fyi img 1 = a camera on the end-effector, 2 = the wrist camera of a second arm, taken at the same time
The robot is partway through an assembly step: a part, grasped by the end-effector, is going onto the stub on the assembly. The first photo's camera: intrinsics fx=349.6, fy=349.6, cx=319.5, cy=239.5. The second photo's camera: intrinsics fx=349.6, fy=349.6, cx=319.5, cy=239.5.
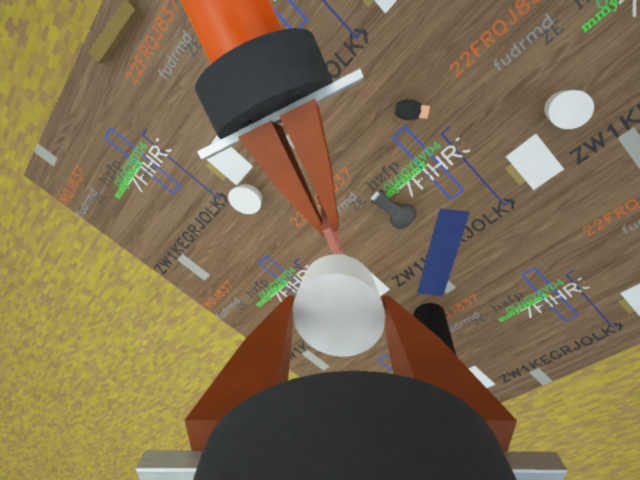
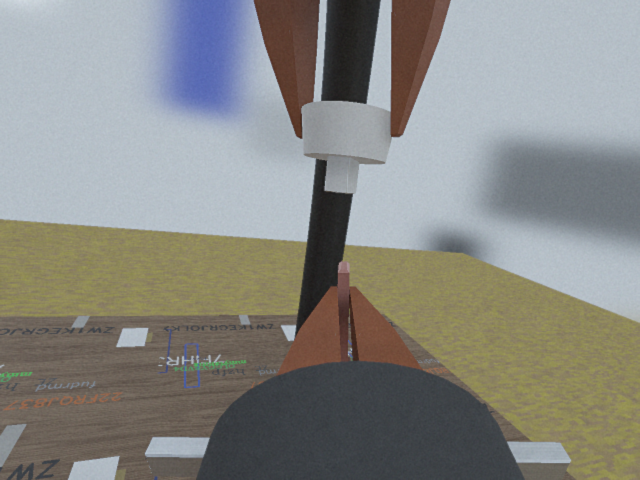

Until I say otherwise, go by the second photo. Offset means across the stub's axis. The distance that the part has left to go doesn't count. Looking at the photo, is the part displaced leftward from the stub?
Yes
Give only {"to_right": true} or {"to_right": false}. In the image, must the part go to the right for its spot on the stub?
{"to_right": true}
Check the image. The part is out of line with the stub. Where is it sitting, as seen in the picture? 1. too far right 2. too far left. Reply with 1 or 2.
2
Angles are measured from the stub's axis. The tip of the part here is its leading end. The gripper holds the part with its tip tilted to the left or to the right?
The tip is tilted to the left.
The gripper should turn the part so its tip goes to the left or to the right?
So the tip goes to the right.
